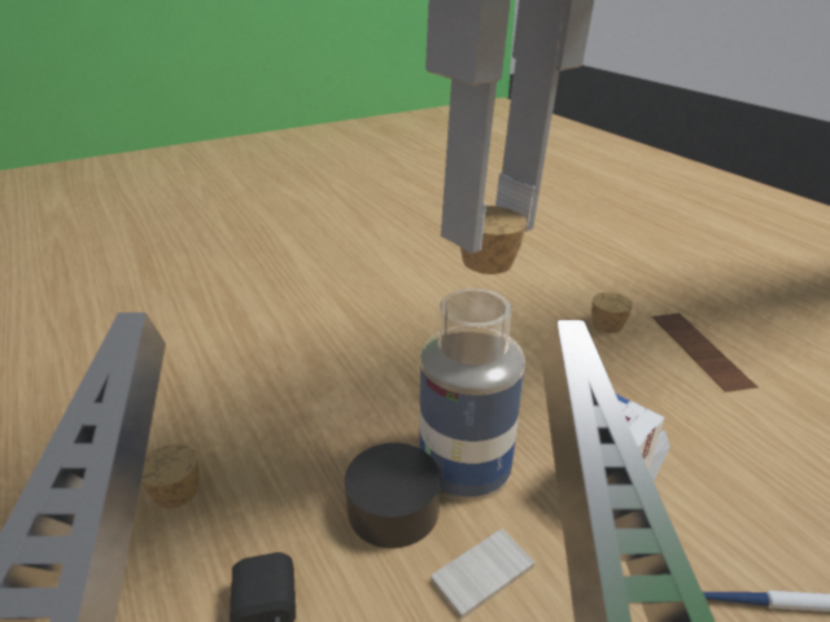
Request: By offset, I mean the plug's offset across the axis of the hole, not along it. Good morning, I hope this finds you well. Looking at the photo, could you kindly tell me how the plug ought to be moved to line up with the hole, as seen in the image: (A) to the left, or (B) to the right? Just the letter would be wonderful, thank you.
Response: A
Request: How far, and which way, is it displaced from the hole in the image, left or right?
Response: 4.2 mm right
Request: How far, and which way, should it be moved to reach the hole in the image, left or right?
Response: 4.2 mm left
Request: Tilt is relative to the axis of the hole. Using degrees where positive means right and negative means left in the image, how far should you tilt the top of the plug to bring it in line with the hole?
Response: -2°
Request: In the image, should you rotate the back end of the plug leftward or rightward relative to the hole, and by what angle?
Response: Leftward, 2°
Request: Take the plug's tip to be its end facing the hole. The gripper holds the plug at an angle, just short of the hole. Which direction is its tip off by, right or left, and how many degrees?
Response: Left, 2 degrees
